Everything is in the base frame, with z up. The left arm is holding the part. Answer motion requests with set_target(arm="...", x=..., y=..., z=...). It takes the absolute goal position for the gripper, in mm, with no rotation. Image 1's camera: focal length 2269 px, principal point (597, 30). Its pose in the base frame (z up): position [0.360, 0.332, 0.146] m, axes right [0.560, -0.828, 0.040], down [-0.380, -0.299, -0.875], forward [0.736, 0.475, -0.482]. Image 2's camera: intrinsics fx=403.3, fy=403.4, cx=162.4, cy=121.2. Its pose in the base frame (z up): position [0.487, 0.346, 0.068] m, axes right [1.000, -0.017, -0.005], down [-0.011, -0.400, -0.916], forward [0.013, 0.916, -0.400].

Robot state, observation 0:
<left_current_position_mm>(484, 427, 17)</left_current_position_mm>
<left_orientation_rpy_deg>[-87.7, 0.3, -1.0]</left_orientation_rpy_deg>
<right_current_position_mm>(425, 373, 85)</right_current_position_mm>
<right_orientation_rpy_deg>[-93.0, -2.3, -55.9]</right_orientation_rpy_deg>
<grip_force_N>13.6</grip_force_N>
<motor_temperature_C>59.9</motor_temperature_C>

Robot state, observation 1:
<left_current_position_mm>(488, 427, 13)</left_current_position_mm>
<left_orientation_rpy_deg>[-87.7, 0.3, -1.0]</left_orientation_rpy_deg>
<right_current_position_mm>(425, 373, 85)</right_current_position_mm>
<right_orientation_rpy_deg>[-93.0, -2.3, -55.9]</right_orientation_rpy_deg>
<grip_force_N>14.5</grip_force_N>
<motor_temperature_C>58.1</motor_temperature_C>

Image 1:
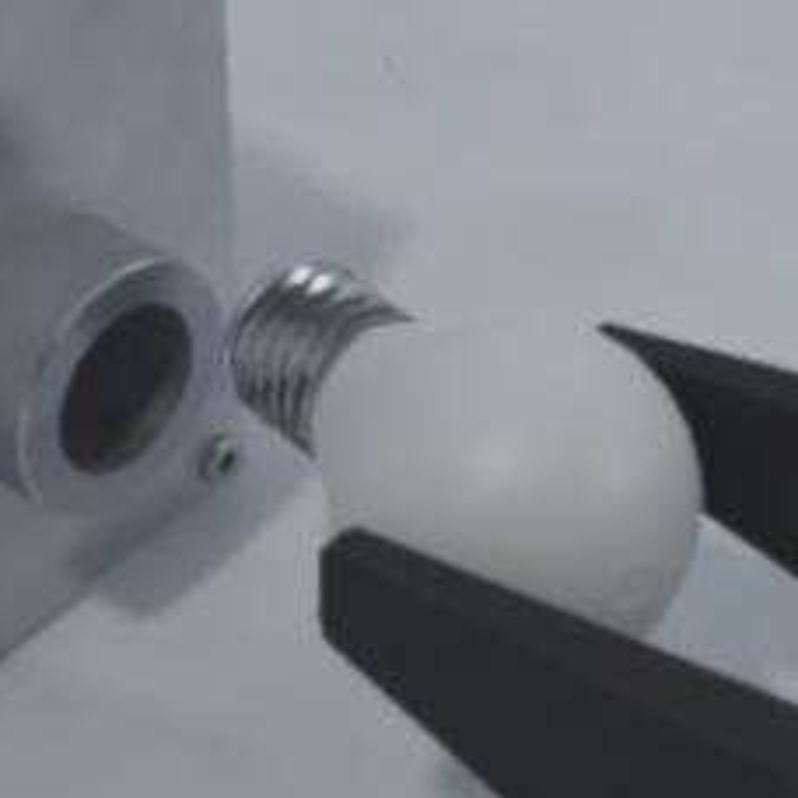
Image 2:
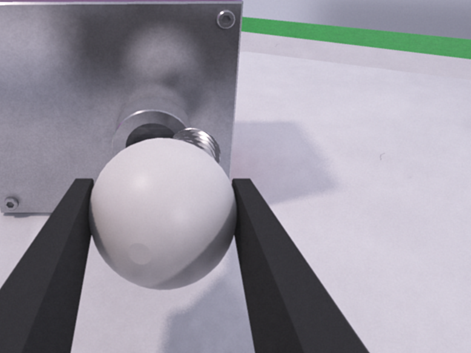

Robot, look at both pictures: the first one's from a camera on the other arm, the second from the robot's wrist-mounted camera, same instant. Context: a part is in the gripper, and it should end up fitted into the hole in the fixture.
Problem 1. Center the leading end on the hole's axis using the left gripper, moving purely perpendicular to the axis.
set_target(arm="left", x=475, y=427, z=10)

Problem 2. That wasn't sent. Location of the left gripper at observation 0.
(484, 427, 17)

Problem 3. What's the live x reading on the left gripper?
488
